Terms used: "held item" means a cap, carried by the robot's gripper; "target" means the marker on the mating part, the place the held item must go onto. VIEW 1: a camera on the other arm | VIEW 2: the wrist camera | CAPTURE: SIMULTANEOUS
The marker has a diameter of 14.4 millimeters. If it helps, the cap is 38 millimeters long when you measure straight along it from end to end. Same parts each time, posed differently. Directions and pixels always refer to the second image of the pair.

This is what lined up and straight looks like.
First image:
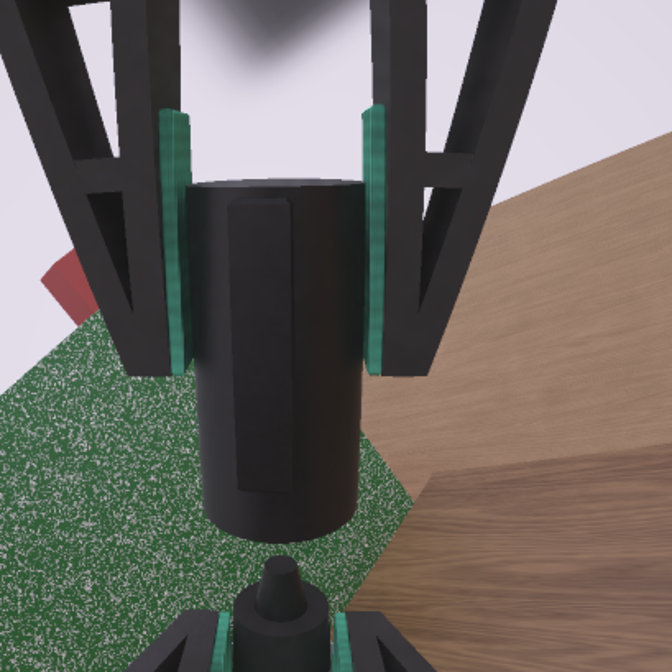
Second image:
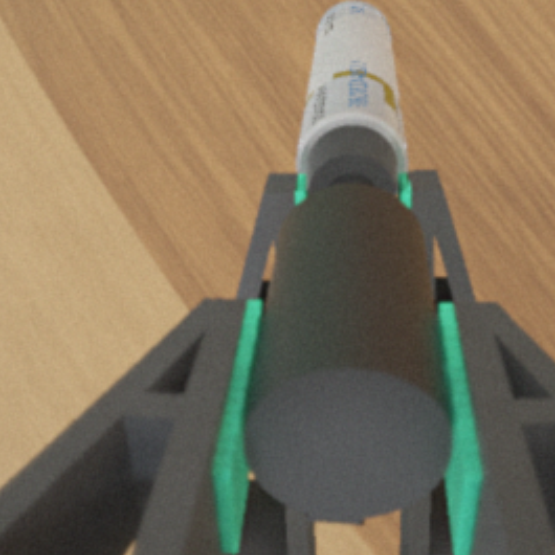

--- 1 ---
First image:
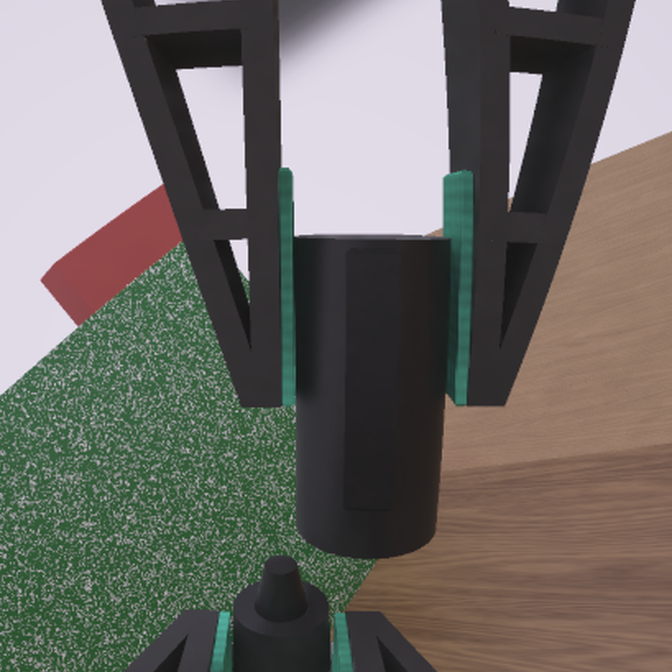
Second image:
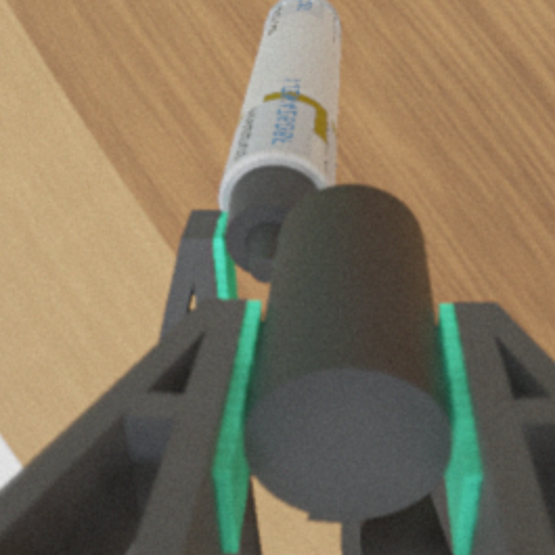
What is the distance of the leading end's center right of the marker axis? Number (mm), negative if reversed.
10.9
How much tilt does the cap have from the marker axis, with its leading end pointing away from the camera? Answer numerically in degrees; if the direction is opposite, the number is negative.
5
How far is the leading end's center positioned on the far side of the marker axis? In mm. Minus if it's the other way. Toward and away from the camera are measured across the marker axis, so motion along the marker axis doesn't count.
-6.5

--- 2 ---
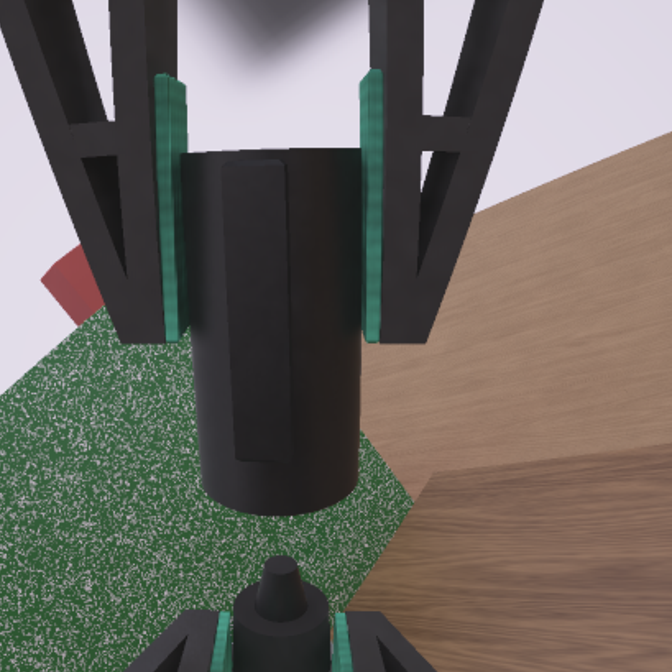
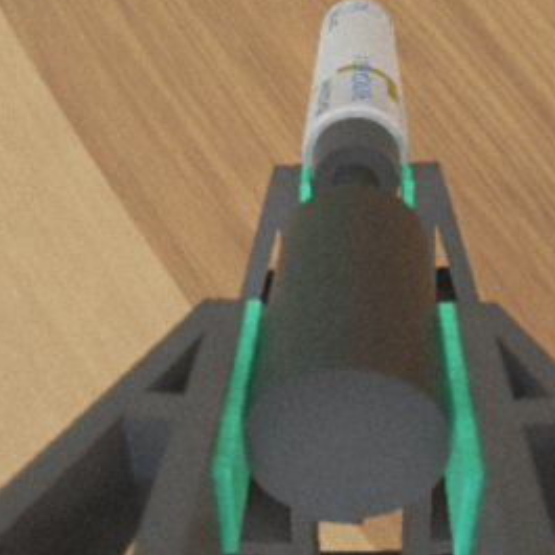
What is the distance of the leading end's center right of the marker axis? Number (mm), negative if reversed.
0.0
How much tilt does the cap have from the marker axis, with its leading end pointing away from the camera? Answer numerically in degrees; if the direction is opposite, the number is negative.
0
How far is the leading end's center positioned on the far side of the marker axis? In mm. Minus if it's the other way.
0.0

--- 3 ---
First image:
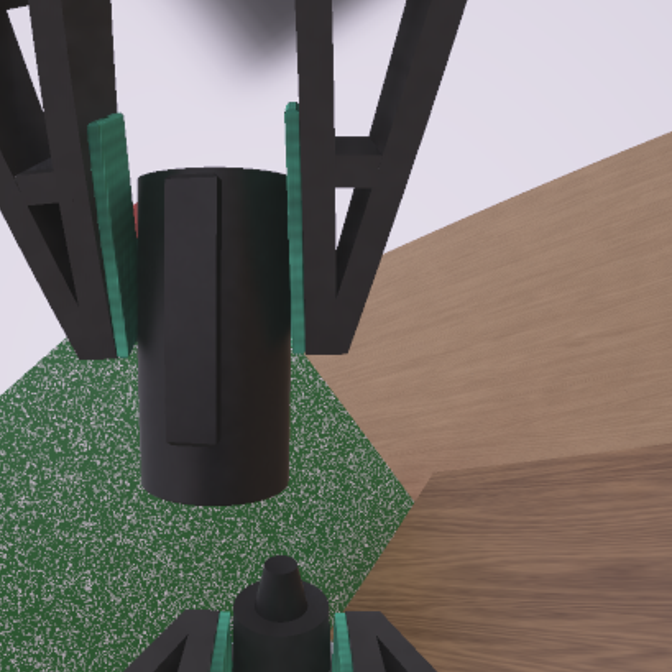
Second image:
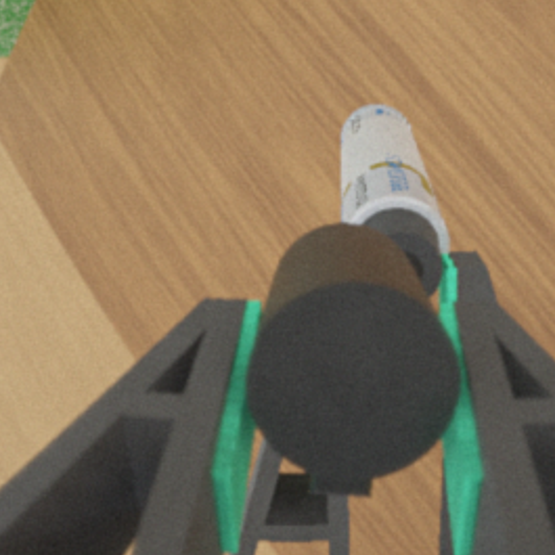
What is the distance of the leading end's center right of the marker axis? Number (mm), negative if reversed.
-8.1
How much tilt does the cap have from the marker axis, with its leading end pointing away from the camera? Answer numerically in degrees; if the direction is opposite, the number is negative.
11
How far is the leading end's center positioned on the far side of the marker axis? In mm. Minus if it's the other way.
-4.7

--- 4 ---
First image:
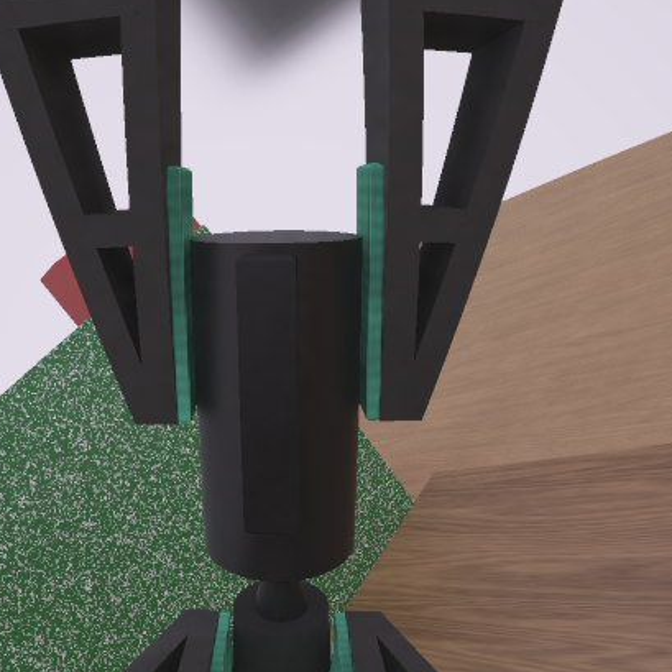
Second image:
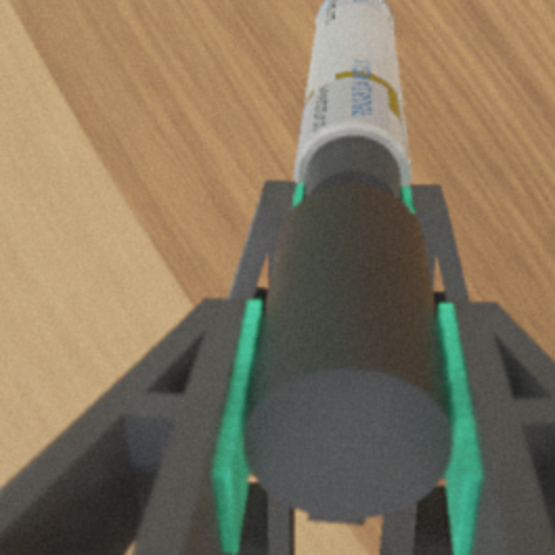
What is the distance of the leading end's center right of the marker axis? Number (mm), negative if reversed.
-0.1
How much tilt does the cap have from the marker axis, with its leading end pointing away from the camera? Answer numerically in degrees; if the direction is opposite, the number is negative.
3
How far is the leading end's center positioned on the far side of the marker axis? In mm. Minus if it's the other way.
-0.3

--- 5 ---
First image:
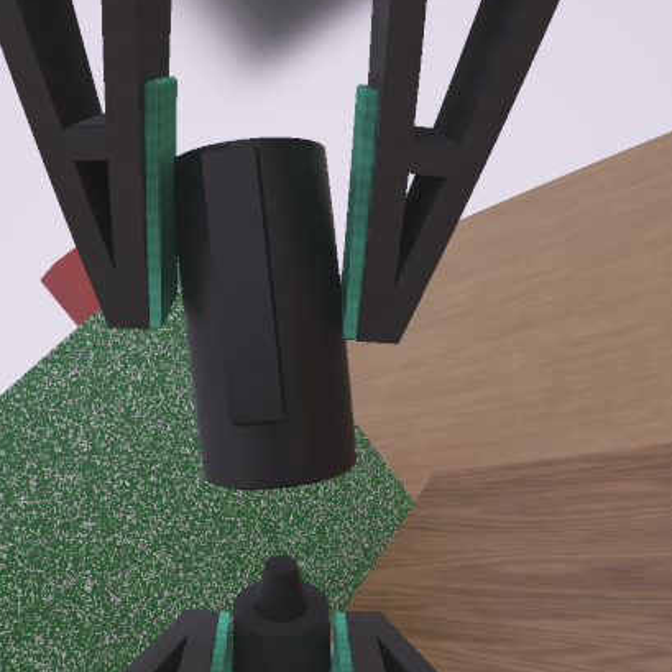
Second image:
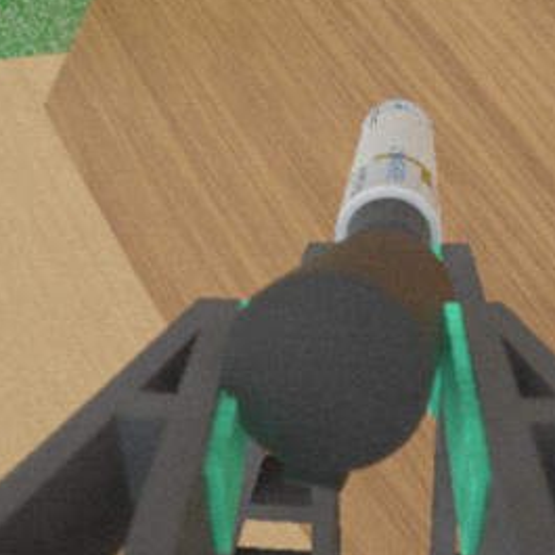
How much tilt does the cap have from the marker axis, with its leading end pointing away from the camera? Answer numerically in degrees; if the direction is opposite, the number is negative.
13
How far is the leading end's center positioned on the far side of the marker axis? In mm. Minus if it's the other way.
-2.0
